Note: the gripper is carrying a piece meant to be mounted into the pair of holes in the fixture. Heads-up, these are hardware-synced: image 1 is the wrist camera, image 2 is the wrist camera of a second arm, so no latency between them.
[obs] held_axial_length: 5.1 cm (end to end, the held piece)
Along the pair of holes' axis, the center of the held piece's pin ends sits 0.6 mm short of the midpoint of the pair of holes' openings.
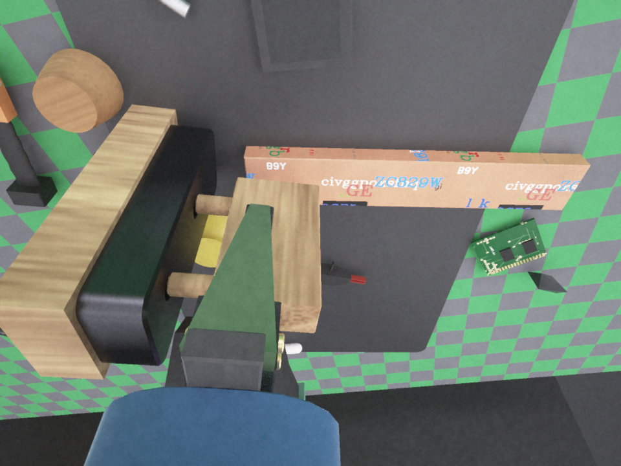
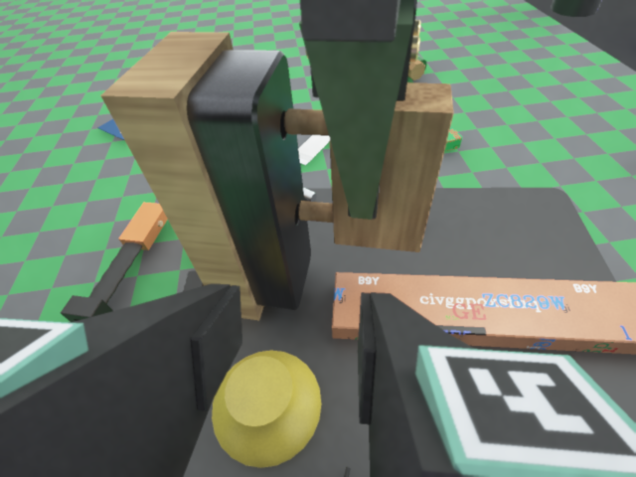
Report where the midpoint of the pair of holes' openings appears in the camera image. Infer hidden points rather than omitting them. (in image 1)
(183, 243)

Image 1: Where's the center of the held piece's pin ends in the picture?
(184, 239)

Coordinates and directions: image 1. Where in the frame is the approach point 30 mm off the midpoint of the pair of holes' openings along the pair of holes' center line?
(262, 250)

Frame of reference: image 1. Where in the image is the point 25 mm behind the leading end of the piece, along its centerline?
(251, 245)

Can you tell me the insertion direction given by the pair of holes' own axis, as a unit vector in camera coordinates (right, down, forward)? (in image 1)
[-0.99, -0.09, -0.08]

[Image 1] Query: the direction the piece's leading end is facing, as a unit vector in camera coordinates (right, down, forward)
[-0.99, -0.09, -0.08]

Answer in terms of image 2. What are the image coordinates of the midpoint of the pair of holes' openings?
(291, 175)

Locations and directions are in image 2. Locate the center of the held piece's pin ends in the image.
(294, 171)

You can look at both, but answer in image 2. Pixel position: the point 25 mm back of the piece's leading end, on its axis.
(360, 175)

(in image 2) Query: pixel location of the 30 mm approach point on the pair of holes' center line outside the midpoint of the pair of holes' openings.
(372, 180)

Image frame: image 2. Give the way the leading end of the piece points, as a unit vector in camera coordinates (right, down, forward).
[-0.98, -0.10, 0.16]

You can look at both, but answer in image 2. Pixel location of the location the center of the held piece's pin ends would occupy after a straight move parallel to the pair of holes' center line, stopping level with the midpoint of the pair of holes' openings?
(293, 170)

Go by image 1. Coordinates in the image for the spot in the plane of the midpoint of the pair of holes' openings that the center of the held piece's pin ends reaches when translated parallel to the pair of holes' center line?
(183, 239)

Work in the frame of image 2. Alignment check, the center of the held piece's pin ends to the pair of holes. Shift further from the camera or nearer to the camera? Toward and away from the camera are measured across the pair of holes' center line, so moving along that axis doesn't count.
Nearer

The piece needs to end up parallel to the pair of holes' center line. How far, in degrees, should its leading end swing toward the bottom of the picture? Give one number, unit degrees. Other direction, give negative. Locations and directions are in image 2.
0

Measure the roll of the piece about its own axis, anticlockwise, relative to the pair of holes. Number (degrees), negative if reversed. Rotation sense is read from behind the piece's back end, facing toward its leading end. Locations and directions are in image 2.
0
